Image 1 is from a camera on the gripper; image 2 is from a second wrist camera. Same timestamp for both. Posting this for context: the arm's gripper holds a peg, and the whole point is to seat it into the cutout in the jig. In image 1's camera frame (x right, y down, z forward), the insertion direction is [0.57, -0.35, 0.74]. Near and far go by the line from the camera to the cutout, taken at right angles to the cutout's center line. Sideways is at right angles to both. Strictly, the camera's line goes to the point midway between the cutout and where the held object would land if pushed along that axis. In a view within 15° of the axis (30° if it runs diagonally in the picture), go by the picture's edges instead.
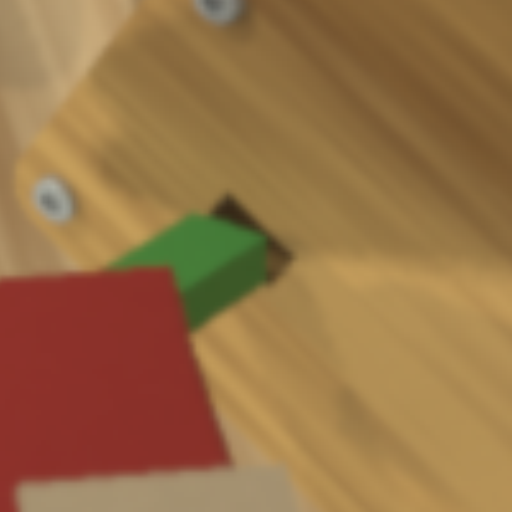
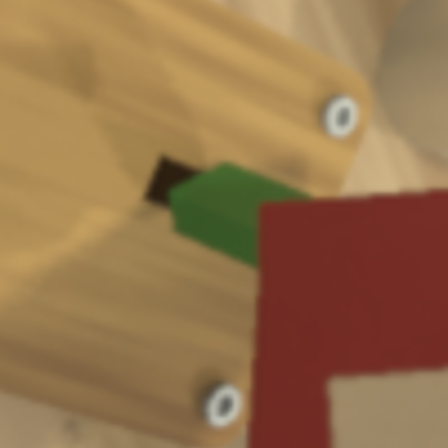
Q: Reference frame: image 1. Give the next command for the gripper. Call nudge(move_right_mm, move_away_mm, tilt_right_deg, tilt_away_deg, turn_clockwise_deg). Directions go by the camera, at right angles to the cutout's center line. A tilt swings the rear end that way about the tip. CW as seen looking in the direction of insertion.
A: nudge(0.8, -0.1, 9, -1, 39)
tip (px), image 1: x=229, y=246
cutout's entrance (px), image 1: x=248, y=240
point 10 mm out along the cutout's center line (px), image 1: x=195, y=295
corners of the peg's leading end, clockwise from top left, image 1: x=193, y=211, x=265, y=236, x=267, y=282, x=195, y=256
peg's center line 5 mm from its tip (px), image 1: x=197, y=268
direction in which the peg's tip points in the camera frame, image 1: [0.68, -0.25, 0.69]
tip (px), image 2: x=199, y=195
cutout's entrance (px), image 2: x=181, y=188
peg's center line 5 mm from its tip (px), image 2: x=232, y=209
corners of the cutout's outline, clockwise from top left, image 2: x=161, y=154, x=219, y=178, x=201, y=222, x=142, y=199
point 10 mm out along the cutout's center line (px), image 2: x=236, y=213
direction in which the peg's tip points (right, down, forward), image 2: [-0.73, -0.14, 0.67]
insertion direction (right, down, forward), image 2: [-0.63, -0.09, 0.78]
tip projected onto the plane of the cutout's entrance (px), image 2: x=187, y=190
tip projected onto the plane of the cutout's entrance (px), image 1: x=241, y=234
